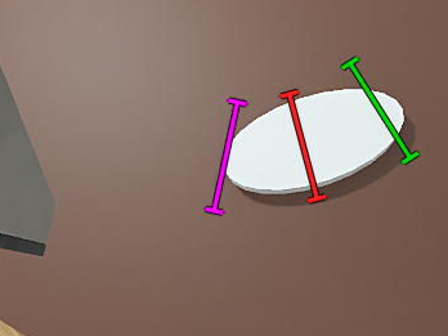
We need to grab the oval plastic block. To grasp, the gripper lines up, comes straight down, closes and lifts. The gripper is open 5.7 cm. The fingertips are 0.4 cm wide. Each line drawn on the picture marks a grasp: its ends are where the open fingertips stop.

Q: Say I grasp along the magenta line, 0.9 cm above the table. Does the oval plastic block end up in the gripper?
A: No
